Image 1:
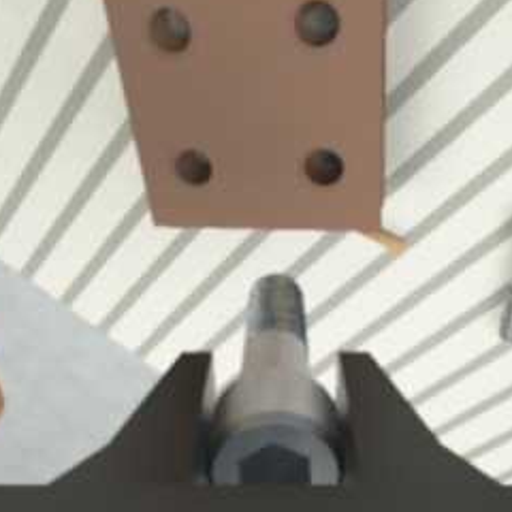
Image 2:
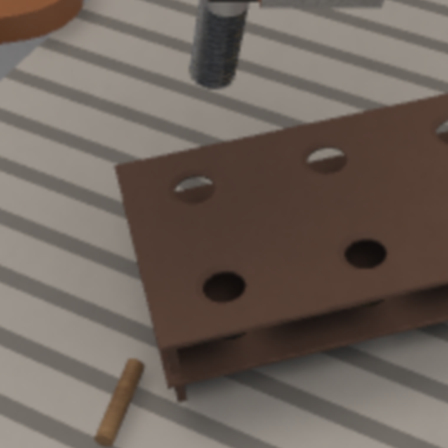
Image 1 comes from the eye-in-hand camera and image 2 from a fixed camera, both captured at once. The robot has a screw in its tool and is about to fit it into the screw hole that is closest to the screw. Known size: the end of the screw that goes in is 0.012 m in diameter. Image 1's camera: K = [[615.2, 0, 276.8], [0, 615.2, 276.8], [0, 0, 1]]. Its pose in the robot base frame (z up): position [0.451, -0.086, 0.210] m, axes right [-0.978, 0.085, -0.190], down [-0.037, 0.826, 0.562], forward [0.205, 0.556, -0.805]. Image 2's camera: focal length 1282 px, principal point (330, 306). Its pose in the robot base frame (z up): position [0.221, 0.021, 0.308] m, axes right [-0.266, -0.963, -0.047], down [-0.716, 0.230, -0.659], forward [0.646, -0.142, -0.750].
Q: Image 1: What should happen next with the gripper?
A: Tilt the screw's rear end 7° left and 14° farther from the camera, pivoting on its tip. Shift the screw 0.0016 m right and 0.0052 m farther from the camera. Then slide it straight in.
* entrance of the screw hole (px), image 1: (323, 169)
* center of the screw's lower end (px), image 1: (276, 297)
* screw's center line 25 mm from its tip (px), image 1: (275, 357)
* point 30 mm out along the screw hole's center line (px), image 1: (309, 214)
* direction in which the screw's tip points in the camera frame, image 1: [0.00, -0.39, 0.92]
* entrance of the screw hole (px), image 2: (223, 284)
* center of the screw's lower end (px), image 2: (211, 73)
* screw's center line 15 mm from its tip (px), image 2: (219, 30)
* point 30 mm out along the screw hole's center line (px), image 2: (212, 211)
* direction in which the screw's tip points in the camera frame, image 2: [-0.19, 0.53, 0.82]
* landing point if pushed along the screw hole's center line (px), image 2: (242, 280)
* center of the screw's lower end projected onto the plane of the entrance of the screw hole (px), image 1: (323, 152)
